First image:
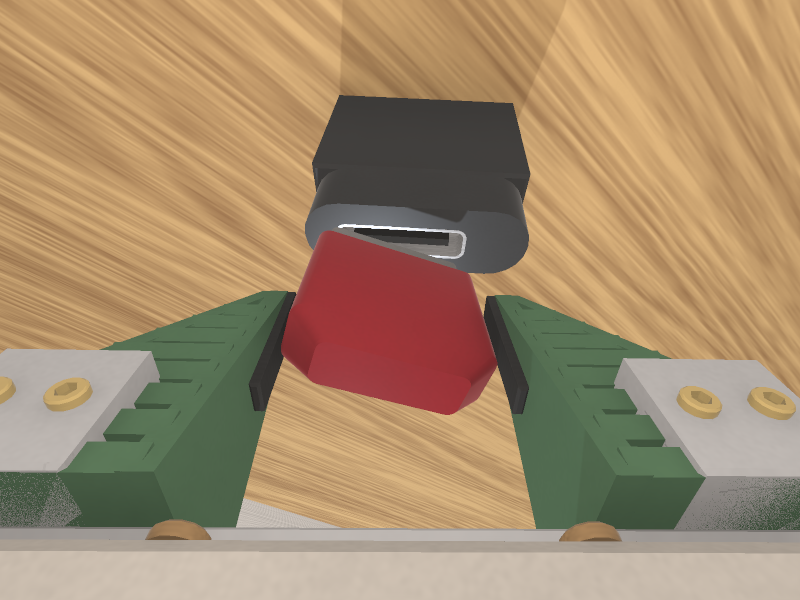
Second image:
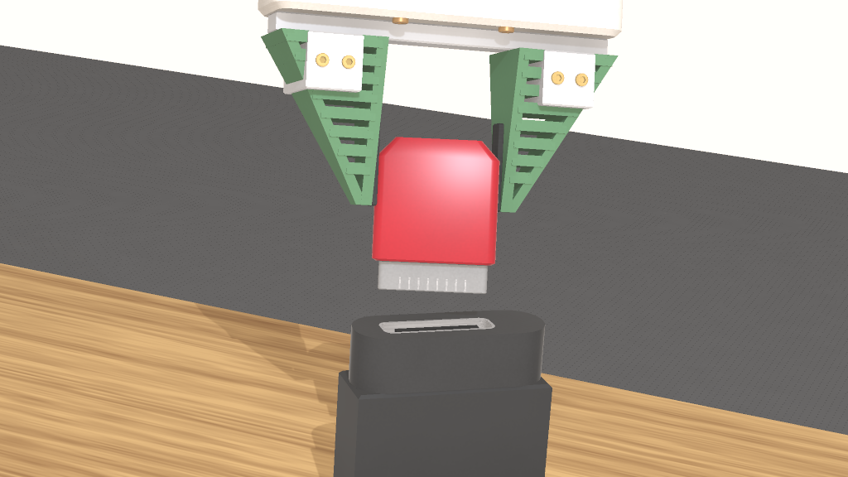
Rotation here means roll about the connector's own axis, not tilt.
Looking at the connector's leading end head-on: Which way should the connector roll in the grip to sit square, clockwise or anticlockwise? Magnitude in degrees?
clockwise, 17 deg
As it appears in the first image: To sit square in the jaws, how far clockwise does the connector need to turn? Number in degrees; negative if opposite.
-17
